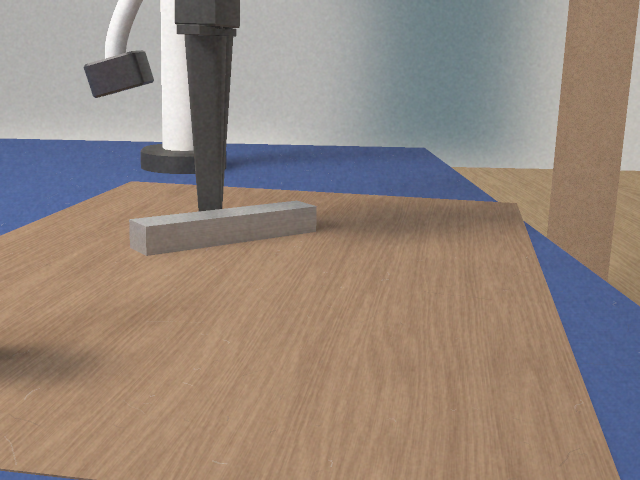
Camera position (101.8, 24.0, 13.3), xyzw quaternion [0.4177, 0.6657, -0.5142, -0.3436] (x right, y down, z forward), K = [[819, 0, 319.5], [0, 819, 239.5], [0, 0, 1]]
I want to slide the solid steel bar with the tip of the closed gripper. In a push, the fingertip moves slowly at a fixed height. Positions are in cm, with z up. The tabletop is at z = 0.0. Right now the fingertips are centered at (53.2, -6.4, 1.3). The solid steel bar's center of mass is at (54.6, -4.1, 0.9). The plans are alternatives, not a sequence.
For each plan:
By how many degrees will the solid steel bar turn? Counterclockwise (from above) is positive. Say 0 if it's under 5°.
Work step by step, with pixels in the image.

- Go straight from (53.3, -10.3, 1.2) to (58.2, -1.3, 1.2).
Center of mass: (227, 225)
Path: (163, 209) to (236, 237)
Looking along the push, its line passes 1.8 cm right of the center of mass.
Pushing on the right turns it counterclockwise.
Answer: 48

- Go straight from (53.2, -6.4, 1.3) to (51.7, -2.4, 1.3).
Center of mass: (227, 225)
Path: (210, 214) to (269, 216)
Looking along the push, its line passes 2.1 cm left of the center of mass.
Pushing on the left turns it clockwise.
Answer: -16

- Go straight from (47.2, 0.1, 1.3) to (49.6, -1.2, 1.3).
Center of mass: (227, 225)
Path: (327, 209) to (297, 213)
Looking along the push, its line passes 0.1 cm left of the center of mass.
That leaves almost no lever to turn it.
Answer: 0

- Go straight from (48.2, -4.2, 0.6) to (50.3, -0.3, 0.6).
Center of mass: (227, 225)
Path: (269, 213) to (304, 225)
Looking along the push, its line passes 5.5 cm left of the center of mass.
Pushing on the left turns it clockwise.
Answer: -22

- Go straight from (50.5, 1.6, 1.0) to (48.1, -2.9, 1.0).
Center of mass: (227, 225)
Path: (328, 223) to (286, 210)
Looking along the push, its line passes 6.3 cm right of the center of mass.
Pushing on the right turns it counterclockwise.
Answer: 26

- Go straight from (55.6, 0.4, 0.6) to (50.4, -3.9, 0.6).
Center of mass: (227, 225)
Path: (279, 241) to (260, 219)
Looking along the push, its line passes 2.9 cm right of the center of mass.
Pushing on the right turns it counterclockwise.
Answer: 29
